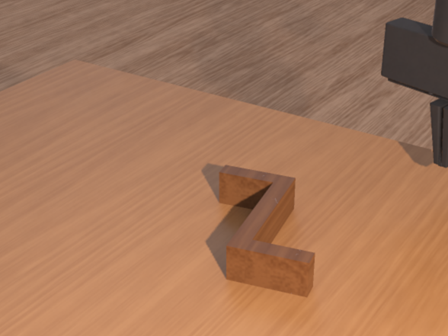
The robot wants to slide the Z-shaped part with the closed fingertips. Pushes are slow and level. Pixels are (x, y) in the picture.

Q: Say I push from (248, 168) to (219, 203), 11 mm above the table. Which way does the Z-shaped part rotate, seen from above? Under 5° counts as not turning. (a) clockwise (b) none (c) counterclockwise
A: c
